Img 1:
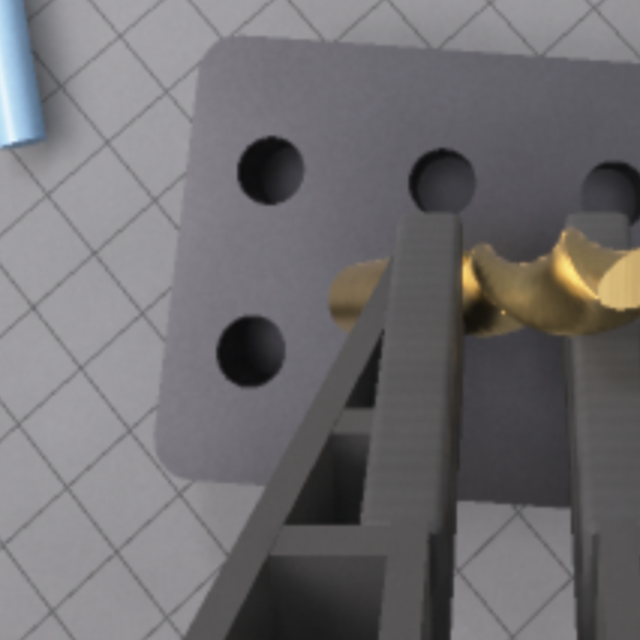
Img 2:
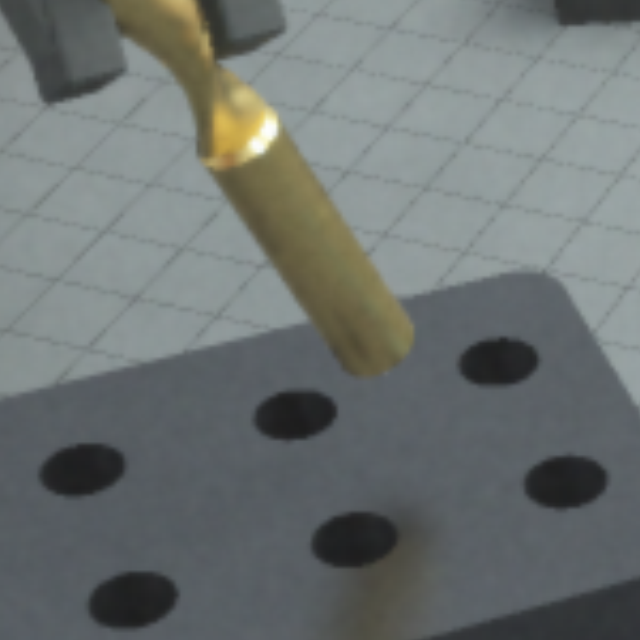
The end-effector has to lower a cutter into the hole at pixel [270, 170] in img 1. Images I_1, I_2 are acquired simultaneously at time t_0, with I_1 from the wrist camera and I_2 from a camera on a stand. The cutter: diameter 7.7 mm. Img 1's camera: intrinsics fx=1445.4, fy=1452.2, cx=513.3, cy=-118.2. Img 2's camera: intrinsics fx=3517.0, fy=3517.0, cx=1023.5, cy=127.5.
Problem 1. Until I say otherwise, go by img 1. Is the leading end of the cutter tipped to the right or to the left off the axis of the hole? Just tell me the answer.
left
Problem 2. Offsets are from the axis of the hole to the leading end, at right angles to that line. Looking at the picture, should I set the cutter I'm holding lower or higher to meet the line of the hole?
higher
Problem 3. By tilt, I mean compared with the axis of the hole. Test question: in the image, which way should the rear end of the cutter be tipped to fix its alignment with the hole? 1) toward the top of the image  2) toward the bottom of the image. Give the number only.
2
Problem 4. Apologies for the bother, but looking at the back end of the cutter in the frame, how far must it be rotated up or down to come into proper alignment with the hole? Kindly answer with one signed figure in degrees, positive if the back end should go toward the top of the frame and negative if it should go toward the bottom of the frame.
-3°
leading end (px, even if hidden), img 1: (360, 299)
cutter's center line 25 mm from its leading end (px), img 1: (432, 293)
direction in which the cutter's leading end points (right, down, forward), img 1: [-0.36, 0.28, 0.89]
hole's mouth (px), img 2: (565, 481)
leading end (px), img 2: (380, 350)
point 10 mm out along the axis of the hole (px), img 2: (559, 397)
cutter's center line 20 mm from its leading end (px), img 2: (289, 213)
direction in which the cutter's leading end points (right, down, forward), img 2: [0.28, 0.66, 0.70]
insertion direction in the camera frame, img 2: [-0.01, 0.84, 0.55]
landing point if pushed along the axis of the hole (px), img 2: (389, 436)
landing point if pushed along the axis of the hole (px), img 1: (370, 296)
